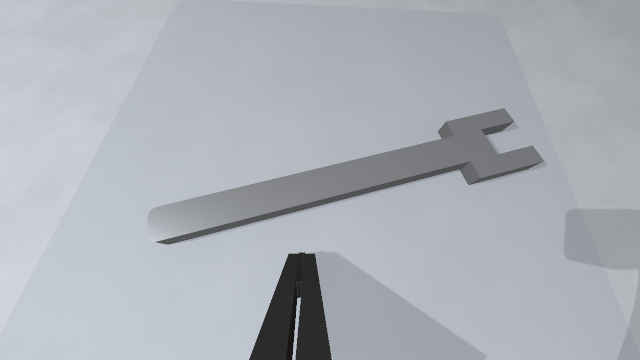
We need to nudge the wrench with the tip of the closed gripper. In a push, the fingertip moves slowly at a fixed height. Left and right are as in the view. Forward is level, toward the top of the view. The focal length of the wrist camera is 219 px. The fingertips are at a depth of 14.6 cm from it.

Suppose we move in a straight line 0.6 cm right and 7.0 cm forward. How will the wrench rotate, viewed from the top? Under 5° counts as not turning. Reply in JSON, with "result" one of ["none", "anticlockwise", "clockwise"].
{"result": "clockwise"}

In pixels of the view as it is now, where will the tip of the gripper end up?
(313, 165)

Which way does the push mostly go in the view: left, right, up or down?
up

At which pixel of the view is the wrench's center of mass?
(369, 174)
